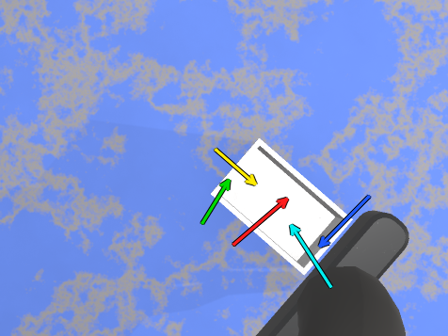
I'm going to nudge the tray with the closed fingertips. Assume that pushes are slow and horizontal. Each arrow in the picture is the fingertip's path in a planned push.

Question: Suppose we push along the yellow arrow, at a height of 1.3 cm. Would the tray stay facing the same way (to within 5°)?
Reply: Yes
